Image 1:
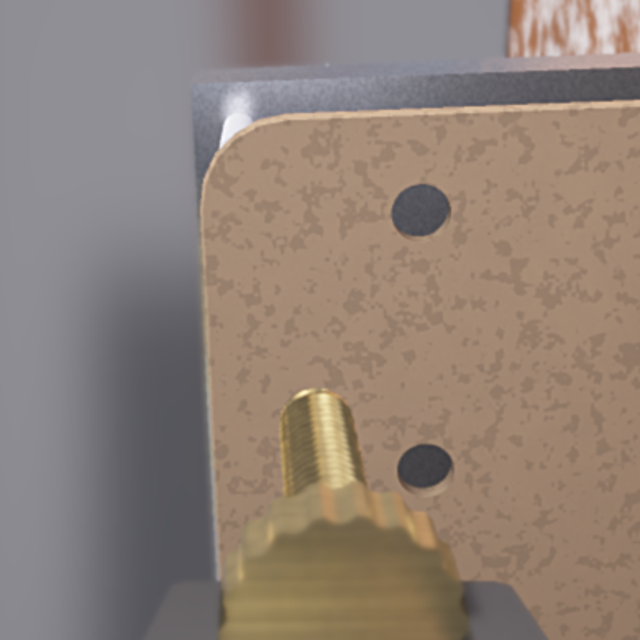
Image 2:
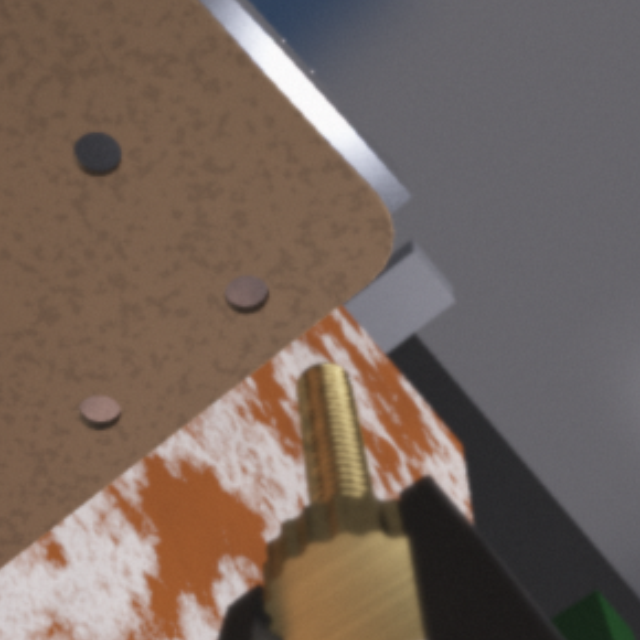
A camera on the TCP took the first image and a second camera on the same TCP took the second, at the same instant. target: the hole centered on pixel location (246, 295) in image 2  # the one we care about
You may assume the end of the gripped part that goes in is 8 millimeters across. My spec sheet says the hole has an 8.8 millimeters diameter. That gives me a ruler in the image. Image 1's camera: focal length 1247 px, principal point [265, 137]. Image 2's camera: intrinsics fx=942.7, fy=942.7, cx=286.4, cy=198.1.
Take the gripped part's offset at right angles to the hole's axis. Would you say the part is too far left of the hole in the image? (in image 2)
No

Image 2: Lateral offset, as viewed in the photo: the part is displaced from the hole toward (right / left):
Right

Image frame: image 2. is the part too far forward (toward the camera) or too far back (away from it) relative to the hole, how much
too far forward, 16.2 mm

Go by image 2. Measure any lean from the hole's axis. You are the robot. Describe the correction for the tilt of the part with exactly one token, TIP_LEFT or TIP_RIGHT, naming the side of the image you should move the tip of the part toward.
TIP_LEFT

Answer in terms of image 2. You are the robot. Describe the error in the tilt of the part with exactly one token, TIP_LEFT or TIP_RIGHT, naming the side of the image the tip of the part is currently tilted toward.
TIP_RIGHT
